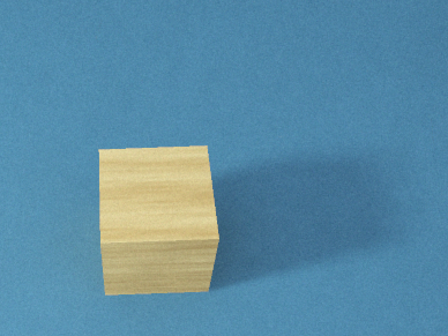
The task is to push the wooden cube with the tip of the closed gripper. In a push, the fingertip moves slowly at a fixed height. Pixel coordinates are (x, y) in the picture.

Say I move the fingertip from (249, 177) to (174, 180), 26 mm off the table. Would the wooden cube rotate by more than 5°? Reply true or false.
true

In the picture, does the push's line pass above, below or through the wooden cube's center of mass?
Above it

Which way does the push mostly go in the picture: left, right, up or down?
left
